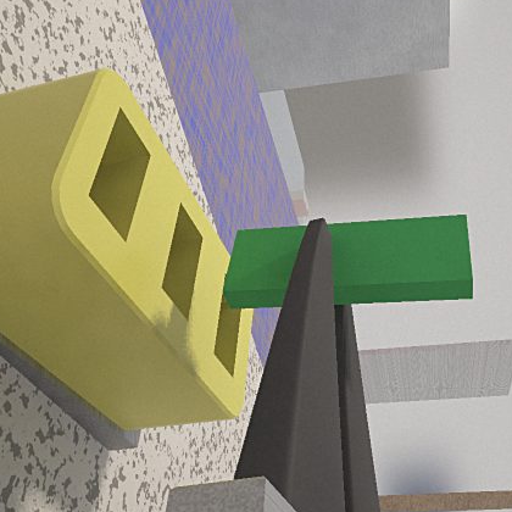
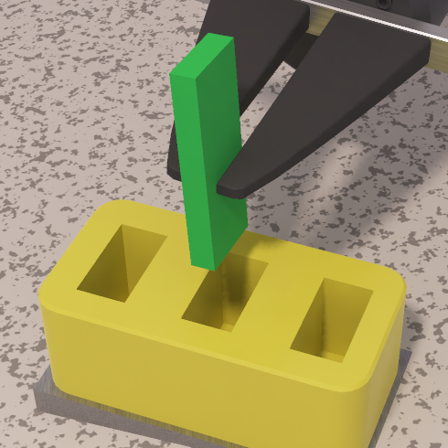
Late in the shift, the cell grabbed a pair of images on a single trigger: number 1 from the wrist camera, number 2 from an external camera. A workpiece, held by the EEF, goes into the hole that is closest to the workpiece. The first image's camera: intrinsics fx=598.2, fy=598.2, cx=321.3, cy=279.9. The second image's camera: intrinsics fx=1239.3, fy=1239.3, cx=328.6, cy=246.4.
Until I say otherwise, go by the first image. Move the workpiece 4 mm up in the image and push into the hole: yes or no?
No. Tilt the workpiece's tail end 6° up in the image, pivoting on its tip. Turn it 3° counterclockwise, as seen from its tail end. Then make that move, and slide it straight in.
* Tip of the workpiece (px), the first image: (233, 268)
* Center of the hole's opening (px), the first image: (184, 260)
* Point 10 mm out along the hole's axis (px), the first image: (220, 254)
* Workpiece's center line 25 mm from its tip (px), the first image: (330, 263)
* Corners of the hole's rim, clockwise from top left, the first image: (180, 202), (203, 237), (187, 321), (161, 287)
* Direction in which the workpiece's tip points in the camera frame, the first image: [-0.98, 0.05, 0.19]
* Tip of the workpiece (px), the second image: (220, 245)
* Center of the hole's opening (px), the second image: (225, 290)
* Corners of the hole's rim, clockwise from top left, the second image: (221, 250), (268, 262), (231, 332), (180, 318)
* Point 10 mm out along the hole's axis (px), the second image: (225, 263)
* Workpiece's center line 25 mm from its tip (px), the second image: (212, 168)
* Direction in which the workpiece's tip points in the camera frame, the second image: [0.02, 0.78, 0.62]
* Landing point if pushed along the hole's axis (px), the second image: (221, 279)
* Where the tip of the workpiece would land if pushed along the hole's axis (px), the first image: (186, 276)
